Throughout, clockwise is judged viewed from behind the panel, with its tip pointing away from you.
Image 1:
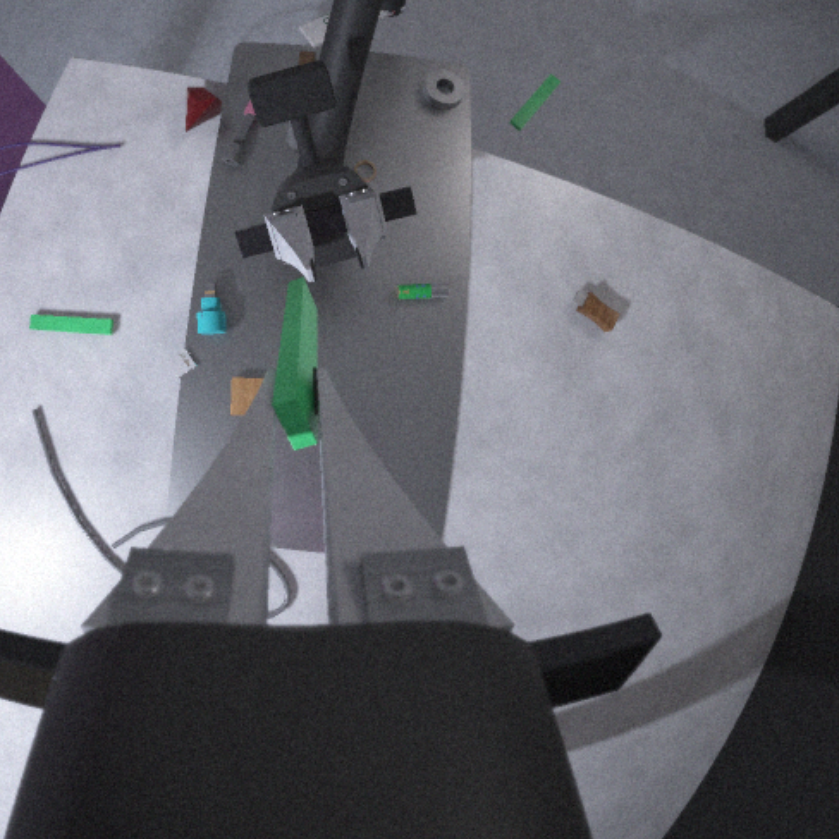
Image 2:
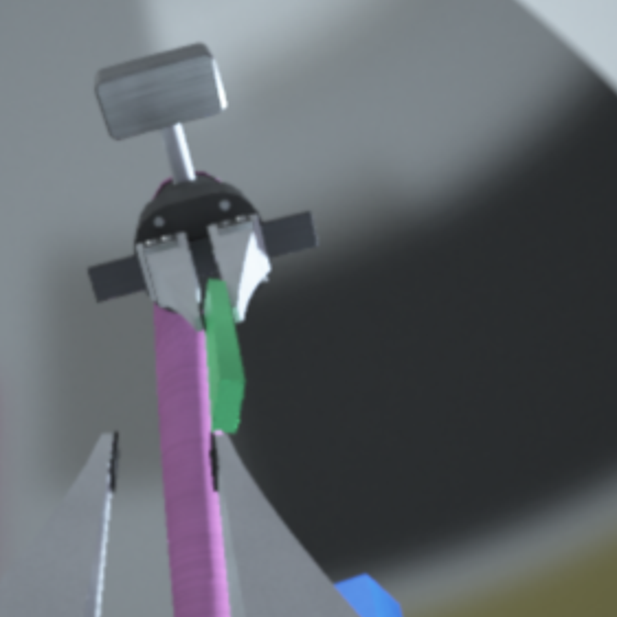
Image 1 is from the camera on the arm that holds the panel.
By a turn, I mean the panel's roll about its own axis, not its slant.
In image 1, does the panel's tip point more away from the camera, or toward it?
Away
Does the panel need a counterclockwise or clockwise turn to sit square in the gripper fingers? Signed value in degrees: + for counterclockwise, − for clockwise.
-22
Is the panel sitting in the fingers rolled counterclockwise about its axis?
Yes
